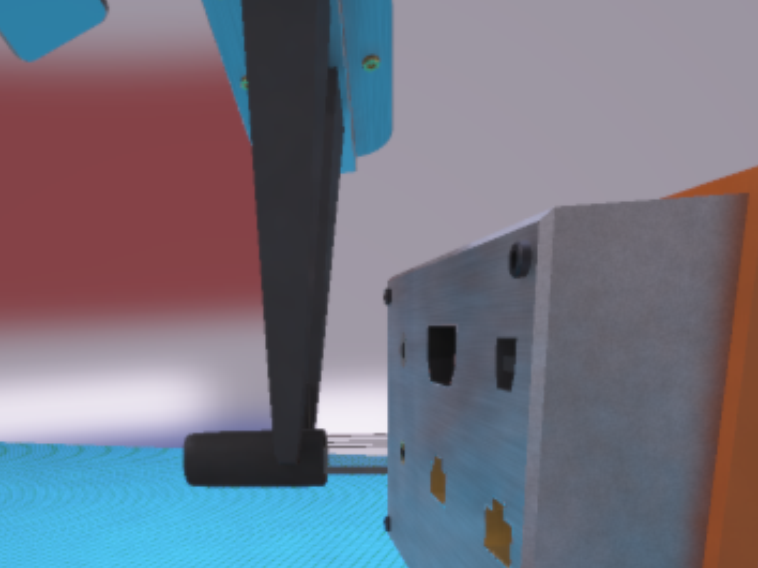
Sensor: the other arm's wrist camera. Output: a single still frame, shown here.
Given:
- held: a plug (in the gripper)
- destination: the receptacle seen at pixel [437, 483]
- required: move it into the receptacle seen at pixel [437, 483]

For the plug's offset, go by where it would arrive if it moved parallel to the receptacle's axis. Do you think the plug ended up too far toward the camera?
No
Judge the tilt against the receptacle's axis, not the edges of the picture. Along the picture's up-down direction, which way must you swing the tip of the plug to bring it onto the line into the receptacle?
Upward
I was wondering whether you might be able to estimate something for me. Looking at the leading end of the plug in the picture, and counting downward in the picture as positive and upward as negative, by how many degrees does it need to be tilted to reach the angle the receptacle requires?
-2.0°
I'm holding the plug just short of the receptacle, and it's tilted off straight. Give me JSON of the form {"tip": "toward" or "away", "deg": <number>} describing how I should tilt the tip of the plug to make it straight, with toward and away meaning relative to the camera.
{"tip": "away", "deg": 10.3}
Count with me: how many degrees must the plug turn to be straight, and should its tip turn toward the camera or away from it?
10.3 degrees, away from the camera.
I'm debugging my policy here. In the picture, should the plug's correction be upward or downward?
Downward
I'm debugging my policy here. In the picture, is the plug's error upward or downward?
Upward
